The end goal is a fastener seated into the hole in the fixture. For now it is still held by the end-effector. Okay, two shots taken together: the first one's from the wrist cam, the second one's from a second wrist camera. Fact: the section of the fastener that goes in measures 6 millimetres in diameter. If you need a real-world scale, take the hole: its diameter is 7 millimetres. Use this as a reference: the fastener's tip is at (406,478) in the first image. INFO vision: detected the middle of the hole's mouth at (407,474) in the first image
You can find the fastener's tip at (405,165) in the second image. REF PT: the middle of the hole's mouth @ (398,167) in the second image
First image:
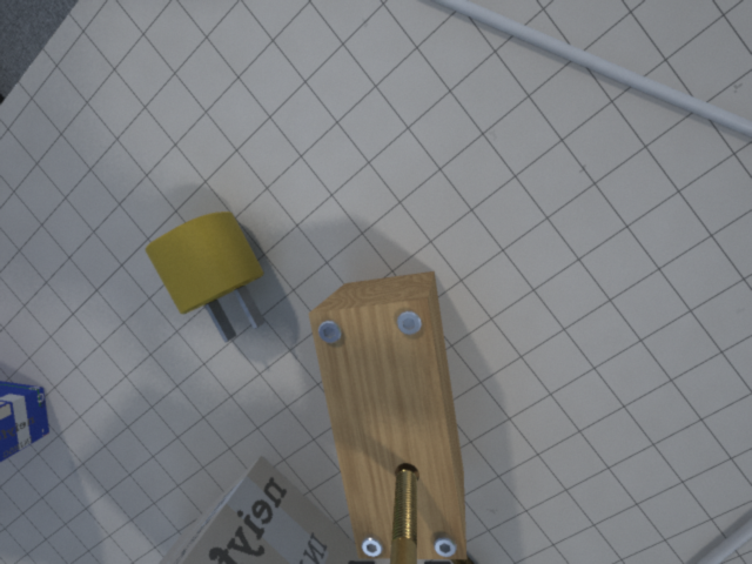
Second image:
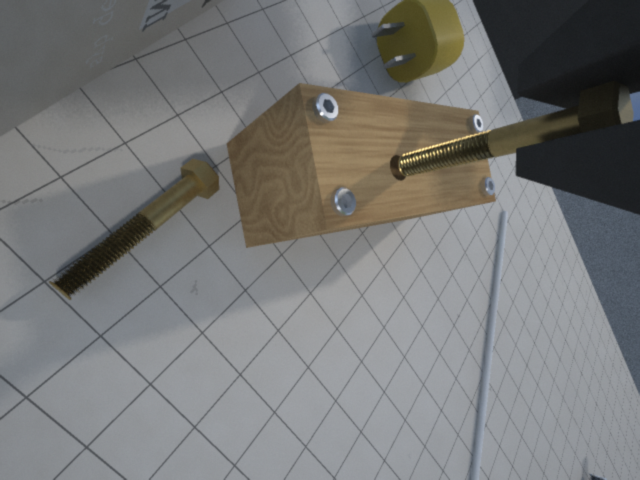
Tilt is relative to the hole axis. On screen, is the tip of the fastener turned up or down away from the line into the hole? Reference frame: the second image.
up
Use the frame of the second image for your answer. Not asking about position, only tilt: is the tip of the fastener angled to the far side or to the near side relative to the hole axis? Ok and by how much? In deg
Far side, 2°
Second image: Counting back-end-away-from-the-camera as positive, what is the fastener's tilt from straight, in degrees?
-2 degrees
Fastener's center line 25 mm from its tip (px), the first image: (403,554)
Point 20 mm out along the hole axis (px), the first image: (398,528)
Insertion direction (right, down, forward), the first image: [0.18, -0.20, 0.96]
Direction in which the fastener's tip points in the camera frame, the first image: [0.09, -0.20, 0.97]
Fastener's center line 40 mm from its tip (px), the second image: (589,119)
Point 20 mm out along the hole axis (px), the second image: (468,142)
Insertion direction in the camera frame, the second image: [-0.60, 0.12, 0.79]
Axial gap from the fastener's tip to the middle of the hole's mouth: 2.2 mm
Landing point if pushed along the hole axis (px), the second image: (398,167)
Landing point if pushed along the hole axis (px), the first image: (407,473)
